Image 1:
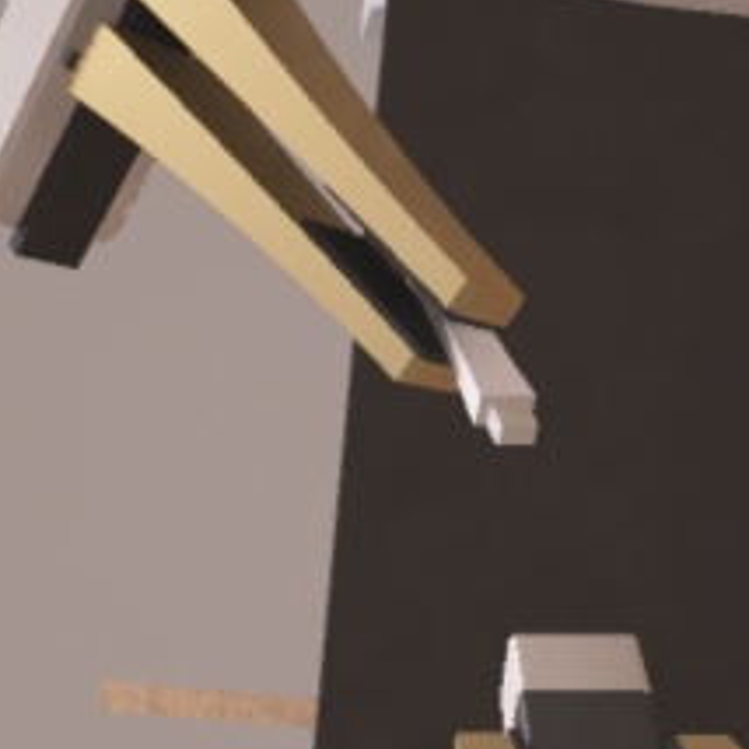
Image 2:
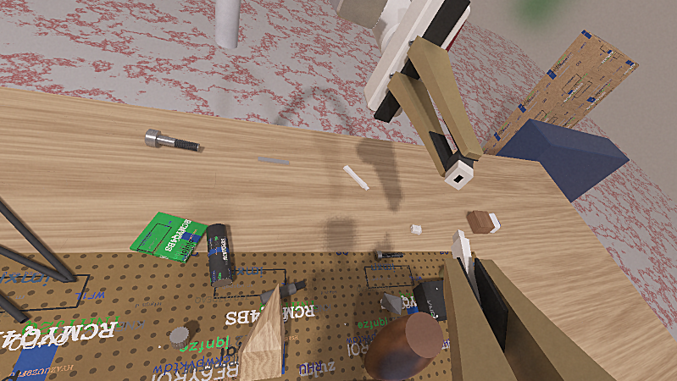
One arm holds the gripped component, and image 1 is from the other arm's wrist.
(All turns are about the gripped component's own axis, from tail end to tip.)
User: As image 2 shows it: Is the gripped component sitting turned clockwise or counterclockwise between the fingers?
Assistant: clockwise
